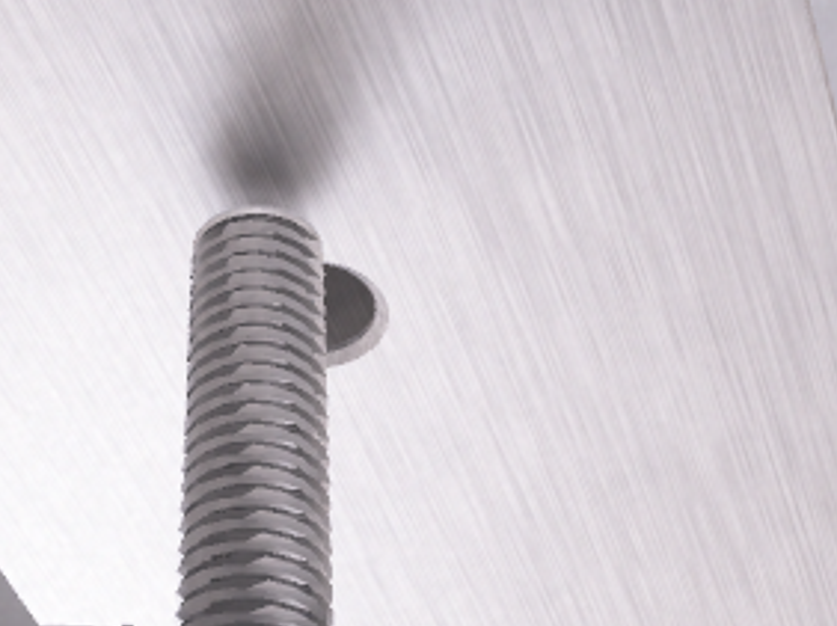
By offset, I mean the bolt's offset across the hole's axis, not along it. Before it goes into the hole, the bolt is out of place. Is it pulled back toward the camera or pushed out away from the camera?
Pulled back

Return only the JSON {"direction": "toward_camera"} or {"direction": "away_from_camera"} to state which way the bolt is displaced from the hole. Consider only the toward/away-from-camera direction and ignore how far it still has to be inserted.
{"direction": "toward_camera"}

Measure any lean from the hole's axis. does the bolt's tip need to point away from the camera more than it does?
yes

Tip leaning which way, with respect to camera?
Toward the camera.

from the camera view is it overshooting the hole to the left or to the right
to the left

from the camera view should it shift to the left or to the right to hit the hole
to the right

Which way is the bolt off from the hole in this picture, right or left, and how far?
Left, 5 mm
